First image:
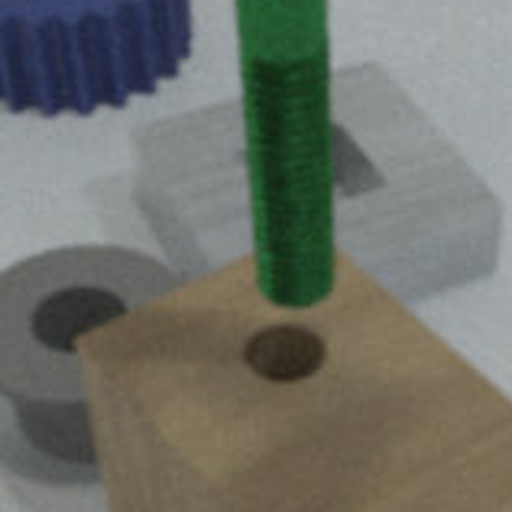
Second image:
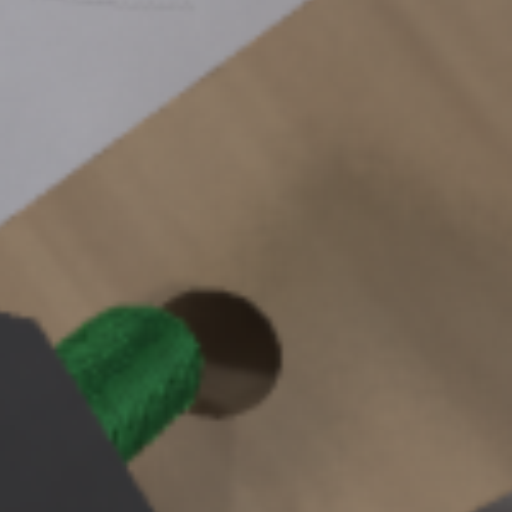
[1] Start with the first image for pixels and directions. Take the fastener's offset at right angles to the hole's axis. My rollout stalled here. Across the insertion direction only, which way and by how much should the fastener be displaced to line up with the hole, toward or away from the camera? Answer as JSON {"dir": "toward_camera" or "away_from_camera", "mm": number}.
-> {"dir": "toward_camera", "mm": 2}

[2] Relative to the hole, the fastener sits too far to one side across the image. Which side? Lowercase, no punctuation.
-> right

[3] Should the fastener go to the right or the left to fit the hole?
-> It should go to the left.

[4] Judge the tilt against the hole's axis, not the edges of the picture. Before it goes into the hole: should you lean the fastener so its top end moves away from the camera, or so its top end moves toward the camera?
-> away

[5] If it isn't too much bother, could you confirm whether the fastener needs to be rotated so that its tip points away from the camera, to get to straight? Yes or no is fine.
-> No

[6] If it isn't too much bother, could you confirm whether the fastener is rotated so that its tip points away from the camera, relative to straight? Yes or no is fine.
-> Yes
